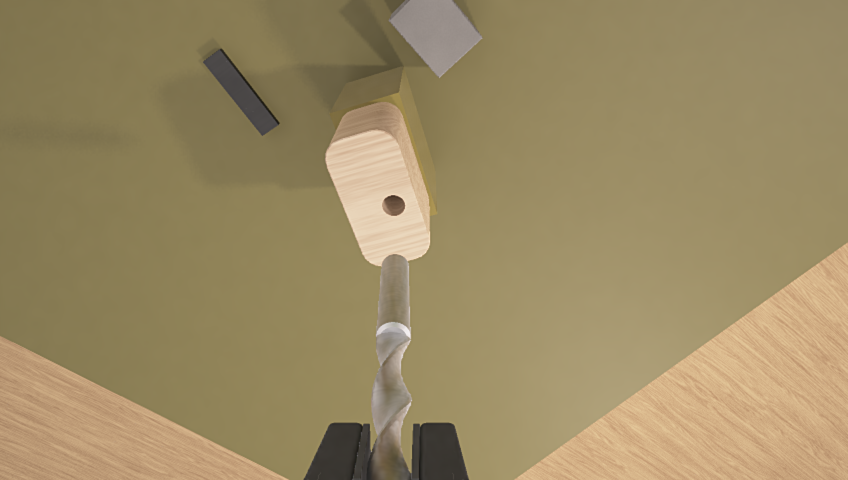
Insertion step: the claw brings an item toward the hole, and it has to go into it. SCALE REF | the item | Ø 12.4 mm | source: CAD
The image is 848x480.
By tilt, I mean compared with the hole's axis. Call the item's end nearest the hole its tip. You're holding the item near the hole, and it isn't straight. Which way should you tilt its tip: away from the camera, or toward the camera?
toward
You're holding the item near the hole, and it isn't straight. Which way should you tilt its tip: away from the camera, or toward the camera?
toward
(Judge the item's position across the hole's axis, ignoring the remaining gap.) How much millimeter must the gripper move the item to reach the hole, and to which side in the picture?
3.8 mm to the left
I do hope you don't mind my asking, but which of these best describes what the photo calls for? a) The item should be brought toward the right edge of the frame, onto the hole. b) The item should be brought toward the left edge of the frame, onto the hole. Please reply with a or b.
b
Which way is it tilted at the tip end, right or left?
left
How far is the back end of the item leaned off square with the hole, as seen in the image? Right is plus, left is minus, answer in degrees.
2°
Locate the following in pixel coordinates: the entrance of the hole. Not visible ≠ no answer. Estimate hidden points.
(393, 205)
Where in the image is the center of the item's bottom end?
(395, 265)
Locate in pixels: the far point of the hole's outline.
(392, 216)
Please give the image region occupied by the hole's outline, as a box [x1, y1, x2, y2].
[382, 195, 405, 216]
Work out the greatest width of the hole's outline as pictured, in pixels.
23 px
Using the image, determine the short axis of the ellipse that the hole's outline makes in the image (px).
21 px
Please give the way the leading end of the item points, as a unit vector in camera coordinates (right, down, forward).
[-0.04, -0.41, 0.91]
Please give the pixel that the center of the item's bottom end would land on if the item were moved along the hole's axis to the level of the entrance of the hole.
(400, 207)
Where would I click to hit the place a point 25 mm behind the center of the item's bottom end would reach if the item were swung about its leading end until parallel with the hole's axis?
(392, 296)
